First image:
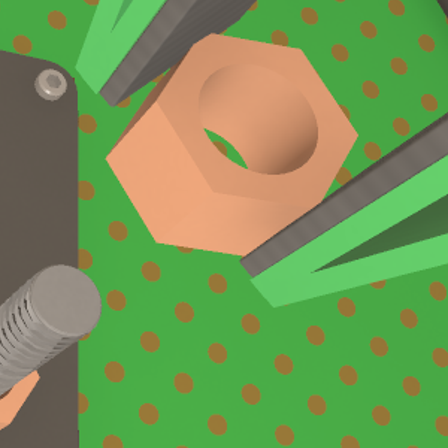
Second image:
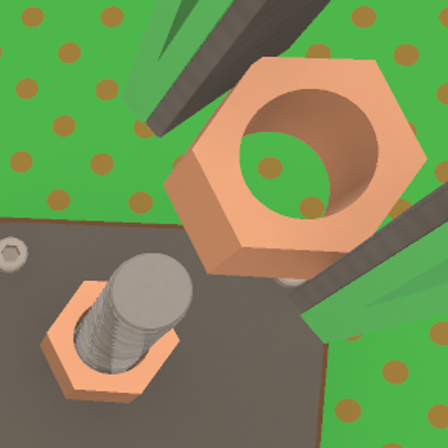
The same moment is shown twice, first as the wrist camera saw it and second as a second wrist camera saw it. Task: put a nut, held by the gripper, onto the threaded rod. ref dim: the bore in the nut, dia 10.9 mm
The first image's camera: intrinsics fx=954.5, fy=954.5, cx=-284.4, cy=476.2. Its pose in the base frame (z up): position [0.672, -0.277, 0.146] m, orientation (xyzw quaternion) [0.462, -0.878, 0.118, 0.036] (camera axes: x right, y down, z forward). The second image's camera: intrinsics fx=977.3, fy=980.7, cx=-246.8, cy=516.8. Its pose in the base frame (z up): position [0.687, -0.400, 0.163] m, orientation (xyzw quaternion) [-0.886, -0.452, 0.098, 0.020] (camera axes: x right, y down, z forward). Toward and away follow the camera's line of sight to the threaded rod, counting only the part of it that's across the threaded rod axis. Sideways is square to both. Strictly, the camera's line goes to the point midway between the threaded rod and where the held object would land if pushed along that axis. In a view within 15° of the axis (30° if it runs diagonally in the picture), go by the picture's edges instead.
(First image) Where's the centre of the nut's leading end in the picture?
x=197, y=175
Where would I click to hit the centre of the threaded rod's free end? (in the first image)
x=67, y=298
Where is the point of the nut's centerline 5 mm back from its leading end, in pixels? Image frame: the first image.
x=231, y=143
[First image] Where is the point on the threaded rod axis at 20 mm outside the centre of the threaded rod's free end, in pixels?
x=170, y=216
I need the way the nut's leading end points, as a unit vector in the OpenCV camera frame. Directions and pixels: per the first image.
[-0.13, 0.27, 0.95]
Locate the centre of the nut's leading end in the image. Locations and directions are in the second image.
x=266, y=190
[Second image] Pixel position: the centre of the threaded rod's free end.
x=151, y=291
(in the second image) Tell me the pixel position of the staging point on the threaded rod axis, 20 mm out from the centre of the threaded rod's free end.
x=198, y=236
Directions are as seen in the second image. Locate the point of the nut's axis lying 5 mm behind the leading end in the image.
x=289, y=170
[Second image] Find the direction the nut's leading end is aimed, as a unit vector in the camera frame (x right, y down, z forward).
[0.11, 0.03, 0.99]
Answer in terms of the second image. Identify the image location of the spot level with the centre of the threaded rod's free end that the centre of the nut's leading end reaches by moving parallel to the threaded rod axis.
x=181, y=281
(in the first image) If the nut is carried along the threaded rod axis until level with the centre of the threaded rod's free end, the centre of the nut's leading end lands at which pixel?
x=41, y=304
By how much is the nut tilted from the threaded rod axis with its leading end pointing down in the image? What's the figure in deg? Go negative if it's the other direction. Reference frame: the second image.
-1
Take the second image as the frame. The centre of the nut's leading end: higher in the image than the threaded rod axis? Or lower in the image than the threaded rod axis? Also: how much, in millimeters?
higher, 1.0 mm
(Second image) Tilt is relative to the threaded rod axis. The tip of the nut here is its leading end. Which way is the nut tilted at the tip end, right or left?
Left
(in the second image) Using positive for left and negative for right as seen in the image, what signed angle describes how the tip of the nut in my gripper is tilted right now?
3°
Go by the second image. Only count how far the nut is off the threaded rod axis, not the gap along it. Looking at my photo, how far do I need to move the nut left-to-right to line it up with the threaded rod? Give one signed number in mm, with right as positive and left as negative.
-3.5 mm
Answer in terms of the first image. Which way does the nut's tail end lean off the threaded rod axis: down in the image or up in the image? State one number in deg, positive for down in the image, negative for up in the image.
-3
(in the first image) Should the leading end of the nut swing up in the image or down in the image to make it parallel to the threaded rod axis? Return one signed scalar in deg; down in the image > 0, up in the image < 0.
-3
